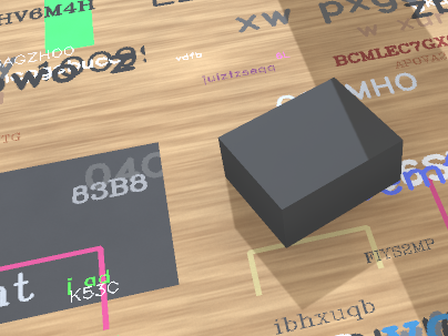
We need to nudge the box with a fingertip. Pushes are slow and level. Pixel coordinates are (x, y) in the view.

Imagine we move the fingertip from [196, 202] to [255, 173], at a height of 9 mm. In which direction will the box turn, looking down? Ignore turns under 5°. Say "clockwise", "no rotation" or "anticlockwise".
clockwise
